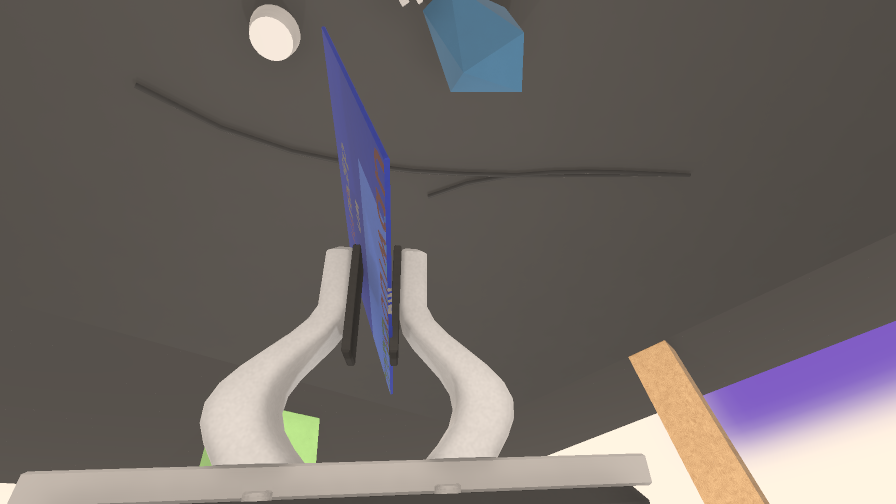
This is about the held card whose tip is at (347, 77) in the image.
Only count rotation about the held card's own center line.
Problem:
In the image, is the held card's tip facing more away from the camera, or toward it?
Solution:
Toward
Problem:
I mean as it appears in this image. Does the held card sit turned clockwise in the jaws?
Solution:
No
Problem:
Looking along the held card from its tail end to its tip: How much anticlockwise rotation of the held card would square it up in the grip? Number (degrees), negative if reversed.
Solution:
+19
